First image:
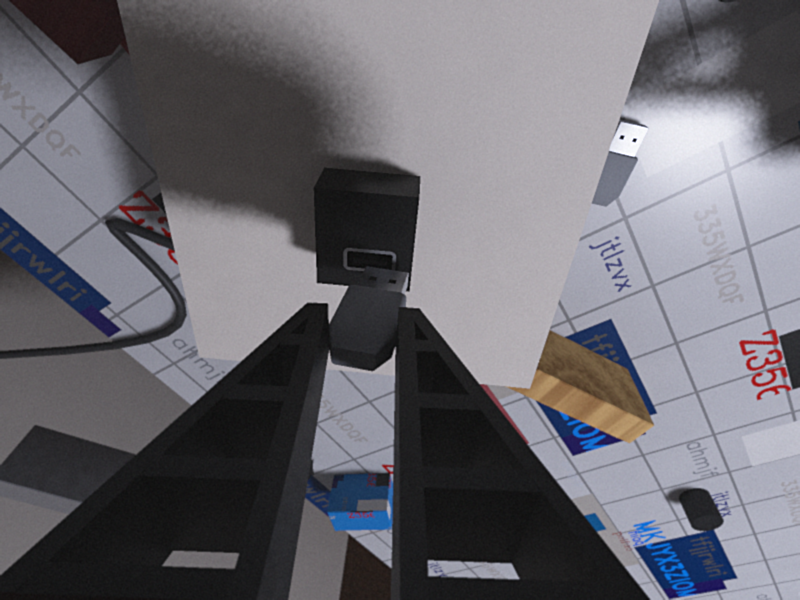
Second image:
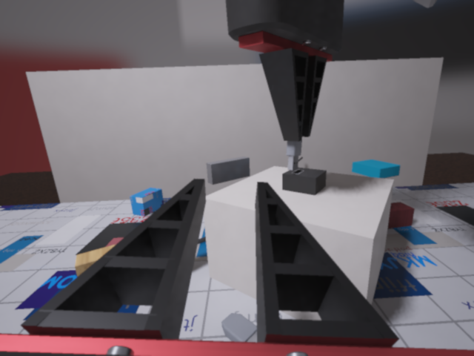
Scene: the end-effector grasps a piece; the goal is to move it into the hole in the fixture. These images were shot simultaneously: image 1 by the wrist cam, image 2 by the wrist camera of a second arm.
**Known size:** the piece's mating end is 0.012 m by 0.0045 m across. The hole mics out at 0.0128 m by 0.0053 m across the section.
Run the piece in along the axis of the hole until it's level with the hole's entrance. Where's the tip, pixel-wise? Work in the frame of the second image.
(292, 172)

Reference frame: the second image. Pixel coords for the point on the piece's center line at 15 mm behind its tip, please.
(294, 151)

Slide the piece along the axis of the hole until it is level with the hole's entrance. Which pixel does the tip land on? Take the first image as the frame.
(387, 270)

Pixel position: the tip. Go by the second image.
(292, 169)

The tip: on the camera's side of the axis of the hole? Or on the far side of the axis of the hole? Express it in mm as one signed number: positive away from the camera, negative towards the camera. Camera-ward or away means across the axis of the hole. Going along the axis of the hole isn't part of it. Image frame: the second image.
-3.8

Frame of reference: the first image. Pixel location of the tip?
(386, 275)

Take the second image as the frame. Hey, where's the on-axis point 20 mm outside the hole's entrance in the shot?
(298, 148)

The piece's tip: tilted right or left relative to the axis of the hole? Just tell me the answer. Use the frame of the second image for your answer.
Left

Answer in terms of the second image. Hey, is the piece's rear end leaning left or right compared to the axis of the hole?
Right

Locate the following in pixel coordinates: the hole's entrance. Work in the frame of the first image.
(369, 260)

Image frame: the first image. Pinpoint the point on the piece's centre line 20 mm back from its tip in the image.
(369, 318)

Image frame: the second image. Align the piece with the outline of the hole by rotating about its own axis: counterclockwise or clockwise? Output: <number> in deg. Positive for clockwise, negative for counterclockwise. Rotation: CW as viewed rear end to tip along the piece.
1

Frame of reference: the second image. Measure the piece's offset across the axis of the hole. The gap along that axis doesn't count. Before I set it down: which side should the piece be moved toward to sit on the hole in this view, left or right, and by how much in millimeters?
Right, 4.4 millimeters

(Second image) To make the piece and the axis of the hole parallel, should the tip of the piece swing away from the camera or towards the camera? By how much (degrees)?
7° away

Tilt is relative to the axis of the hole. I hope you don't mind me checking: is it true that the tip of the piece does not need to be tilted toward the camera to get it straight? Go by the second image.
Yes

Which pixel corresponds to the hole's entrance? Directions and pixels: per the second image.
(298, 171)
